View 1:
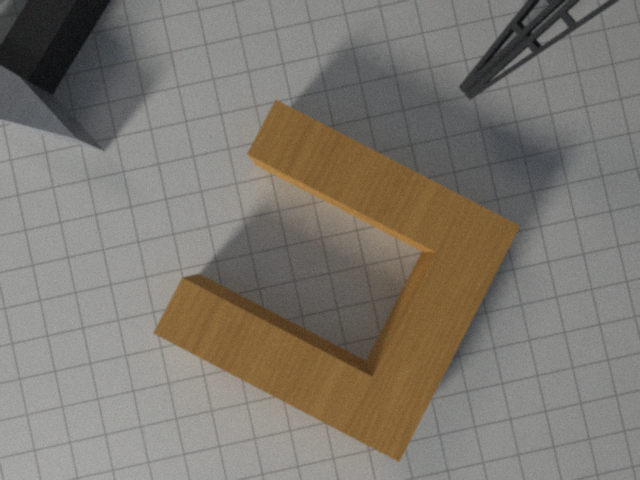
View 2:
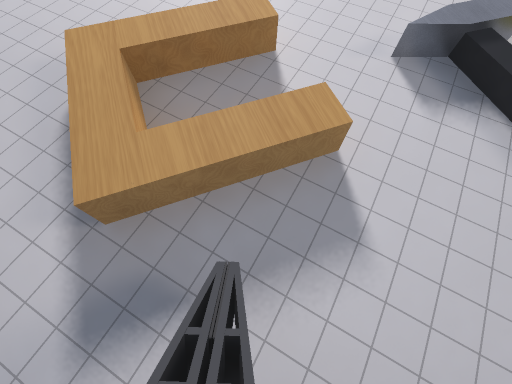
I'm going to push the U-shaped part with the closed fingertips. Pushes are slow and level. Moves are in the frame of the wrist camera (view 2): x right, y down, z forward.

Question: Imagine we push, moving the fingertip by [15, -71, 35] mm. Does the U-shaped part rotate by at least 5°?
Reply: Yes.

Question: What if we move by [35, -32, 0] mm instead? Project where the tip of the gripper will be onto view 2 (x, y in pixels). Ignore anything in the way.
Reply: [323, 195]

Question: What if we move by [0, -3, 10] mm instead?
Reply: [230, 263]

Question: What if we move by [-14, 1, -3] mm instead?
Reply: [188, 286]
